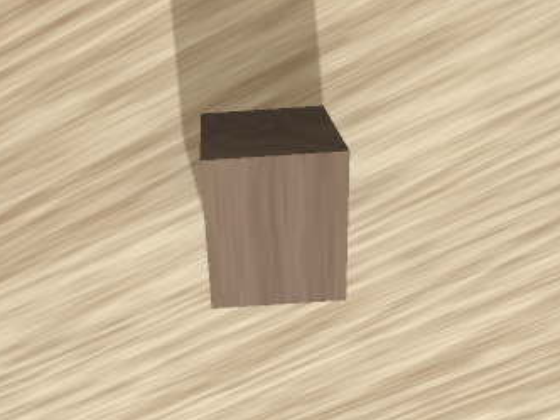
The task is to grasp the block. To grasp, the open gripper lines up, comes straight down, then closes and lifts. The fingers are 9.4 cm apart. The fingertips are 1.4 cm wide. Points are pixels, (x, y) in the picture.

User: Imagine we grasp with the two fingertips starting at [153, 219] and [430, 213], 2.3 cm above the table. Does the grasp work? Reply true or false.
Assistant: true
